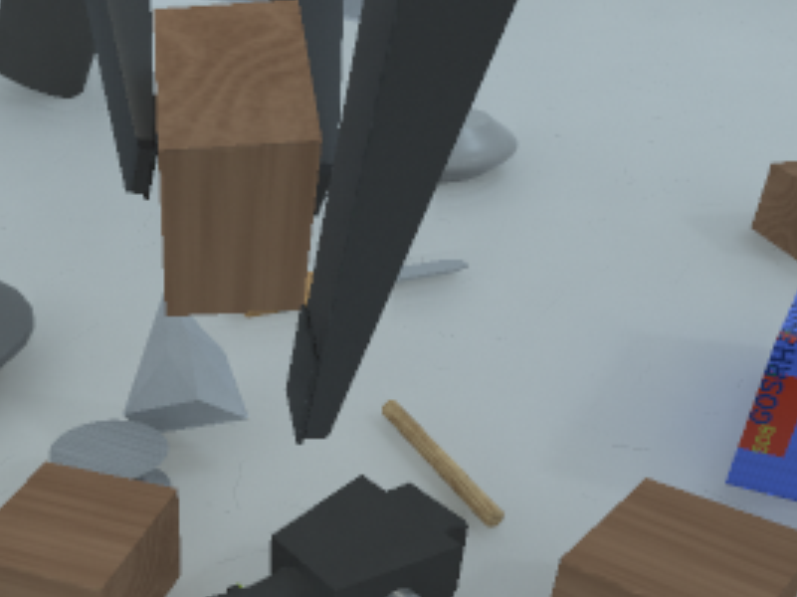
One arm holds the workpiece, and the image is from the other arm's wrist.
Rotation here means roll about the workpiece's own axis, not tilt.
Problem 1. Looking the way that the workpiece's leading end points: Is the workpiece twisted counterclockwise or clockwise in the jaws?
clockwise
